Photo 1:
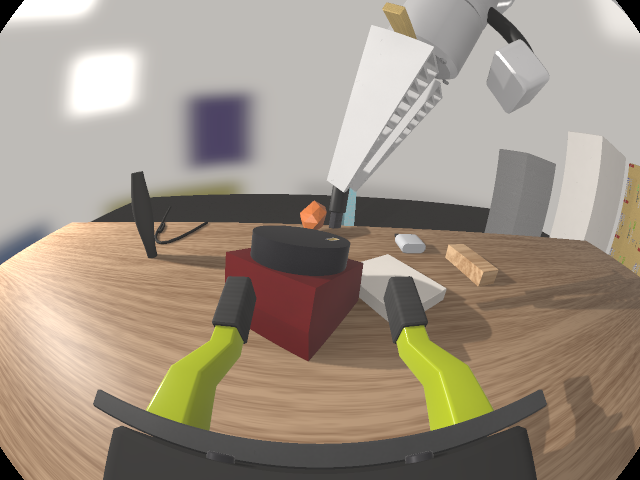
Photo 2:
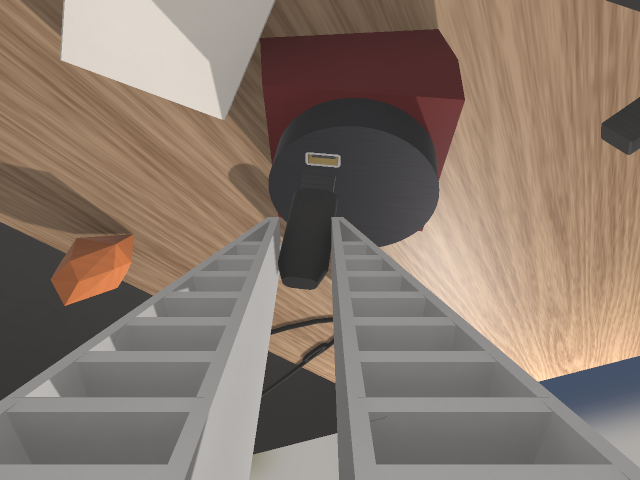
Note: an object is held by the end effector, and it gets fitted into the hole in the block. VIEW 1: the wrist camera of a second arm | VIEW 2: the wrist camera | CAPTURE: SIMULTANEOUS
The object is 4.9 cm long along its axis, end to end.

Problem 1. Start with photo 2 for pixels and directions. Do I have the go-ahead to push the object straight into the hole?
Yes. It's lined up and straight, so slide it straight in.
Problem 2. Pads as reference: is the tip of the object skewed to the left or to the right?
Right
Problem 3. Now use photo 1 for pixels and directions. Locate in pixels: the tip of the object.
(334, 227)
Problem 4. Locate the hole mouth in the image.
(332, 239)
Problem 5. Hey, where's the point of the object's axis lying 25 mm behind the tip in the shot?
(340, 194)
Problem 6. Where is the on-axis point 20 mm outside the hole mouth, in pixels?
(337, 213)
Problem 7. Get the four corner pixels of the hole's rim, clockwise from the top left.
(326, 239), (333, 237), (339, 239), (331, 240)
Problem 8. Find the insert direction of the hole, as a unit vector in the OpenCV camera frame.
[-0.15, 0.97, 0.19]
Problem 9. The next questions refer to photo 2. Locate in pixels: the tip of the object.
(320, 175)
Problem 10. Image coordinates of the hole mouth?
(323, 159)
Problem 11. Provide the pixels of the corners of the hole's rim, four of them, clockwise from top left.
(307, 153), (338, 156), (338, 165), (307, 163)
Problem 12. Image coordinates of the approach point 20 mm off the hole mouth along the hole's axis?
(316, 195)
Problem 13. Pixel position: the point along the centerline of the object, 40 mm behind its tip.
(304, 259)
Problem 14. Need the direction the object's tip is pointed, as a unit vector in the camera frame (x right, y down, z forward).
[0.13, -0.79, 0.61]
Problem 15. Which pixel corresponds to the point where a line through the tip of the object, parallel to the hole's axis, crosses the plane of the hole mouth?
(322, 159)
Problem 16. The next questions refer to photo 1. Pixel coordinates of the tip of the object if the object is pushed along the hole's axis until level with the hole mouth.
(332, 239)
